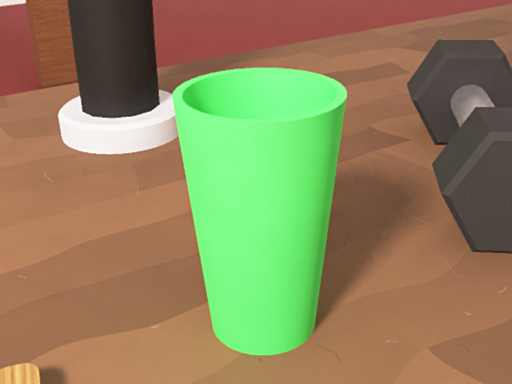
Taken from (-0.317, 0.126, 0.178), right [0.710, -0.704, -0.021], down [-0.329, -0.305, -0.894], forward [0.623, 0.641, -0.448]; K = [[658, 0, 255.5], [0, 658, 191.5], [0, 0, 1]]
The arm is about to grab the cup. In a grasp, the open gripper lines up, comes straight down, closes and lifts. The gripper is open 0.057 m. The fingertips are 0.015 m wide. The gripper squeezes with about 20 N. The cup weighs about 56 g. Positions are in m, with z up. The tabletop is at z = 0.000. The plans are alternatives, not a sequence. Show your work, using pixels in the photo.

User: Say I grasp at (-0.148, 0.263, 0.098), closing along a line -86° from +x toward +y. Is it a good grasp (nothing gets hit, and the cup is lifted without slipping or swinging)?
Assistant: Open fingertips: (265, 103) and (399, 138)
Their height above the table: 0.098 m
Way in: clear.
The fingers overlap it by 0.006 m from their tips.
Width at the pads: 0.006 m
Once gripped, the pads press on it about 10° from head-on.
Weight: about 56 g
Center of mass: (261, 219), 0.030 m horizontally from the middle of where it's gripped
The pads can hold that.
Answer: Yes.

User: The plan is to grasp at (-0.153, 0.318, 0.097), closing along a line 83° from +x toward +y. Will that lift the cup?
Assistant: Open fingertips: (176, 76) and (258, 110)
Their height above the table: 0.097 m
Way in: clear.
The fingers overlap it by 0.007 m from their tips.
Width at the pads: 0.005 m
Once gripped, the pads press on it about 10° from head-on.
Weight: about 56 g
Center of mass: (261, 219), 0.029 m horizontally from the middle of where it's gripped
The pads can hold that.
Answer: Yes.

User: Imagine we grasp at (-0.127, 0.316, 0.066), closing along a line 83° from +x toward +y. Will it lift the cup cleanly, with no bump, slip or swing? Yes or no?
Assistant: Open fingertips: (225, 127) and (306, 165)
Their height above the table: 0.066 m
Way in: a finger hits the cup at (322, 77).
Answer: No

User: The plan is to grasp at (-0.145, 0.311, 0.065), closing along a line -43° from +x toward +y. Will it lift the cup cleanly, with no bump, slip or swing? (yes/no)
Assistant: Open fingertips: (175, 164) and (310, 160)
Their height above the table: 0.065 m
Way in: a finger hits the cup at (318, 77).
Answer: no

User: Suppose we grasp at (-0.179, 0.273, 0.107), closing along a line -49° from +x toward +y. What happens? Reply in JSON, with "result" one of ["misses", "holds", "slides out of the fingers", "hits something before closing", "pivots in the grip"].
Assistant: Open fingertips: (156, 108) and (332, 109)
Their height above the table: 0.107 m
Way in: clear.
Between the pads: nothing. They close 0.004 m short of it.
Answer: {"result": "misses"}
